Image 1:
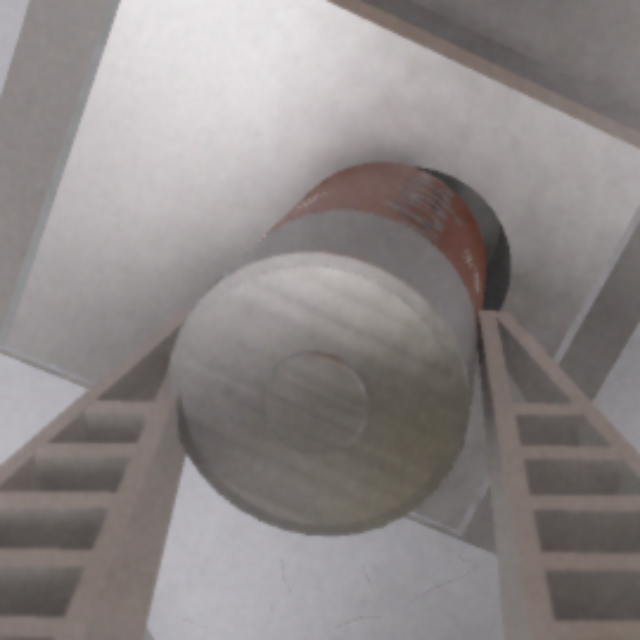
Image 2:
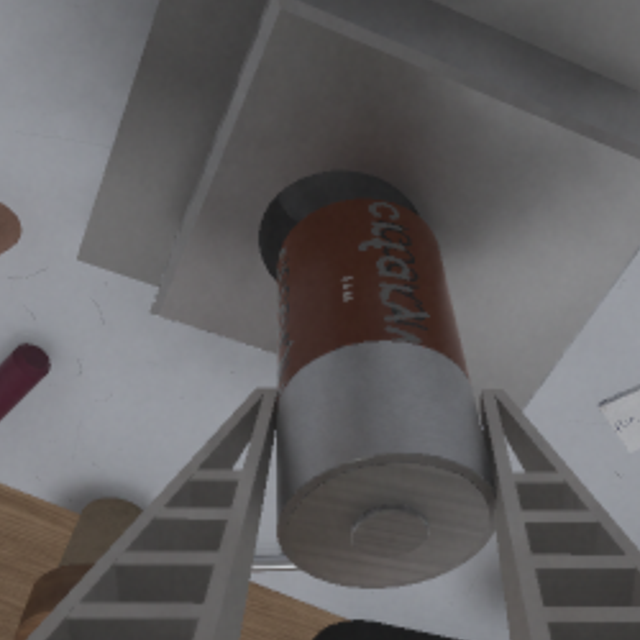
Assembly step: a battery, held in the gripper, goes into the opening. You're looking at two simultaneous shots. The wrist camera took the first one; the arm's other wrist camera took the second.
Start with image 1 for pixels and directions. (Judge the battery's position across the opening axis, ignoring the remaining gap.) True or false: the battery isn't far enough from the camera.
True
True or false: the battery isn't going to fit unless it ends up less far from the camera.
False
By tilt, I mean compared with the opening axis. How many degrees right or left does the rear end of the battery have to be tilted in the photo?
5° right.
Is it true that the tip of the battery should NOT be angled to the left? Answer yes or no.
no
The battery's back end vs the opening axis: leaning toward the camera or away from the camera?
Toward
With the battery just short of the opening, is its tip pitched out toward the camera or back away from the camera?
Back away from the camera
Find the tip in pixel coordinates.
(383, 264)
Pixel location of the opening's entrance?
(406, 269)
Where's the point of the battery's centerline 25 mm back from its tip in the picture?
(362, 308)
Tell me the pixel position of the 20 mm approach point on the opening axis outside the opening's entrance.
(404, 312)
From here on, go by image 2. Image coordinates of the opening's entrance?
(342, 243)
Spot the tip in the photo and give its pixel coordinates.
(359, 263)
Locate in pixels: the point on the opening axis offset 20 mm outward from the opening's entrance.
(338, 302)
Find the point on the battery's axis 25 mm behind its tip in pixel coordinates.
(369, 351)
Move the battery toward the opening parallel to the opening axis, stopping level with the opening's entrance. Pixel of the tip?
(359, 251)
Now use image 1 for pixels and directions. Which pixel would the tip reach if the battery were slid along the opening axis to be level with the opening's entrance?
(384, 256)
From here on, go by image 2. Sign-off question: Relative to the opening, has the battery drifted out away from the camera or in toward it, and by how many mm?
Out away from the camera, 2.0 mm
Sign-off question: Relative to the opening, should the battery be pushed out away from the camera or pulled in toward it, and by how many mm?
In toward the camera, 2.0 mm
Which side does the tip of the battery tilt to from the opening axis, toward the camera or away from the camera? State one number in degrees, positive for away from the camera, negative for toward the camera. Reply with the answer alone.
-4
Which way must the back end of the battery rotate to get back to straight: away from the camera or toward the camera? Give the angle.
Toward the camera, 4°
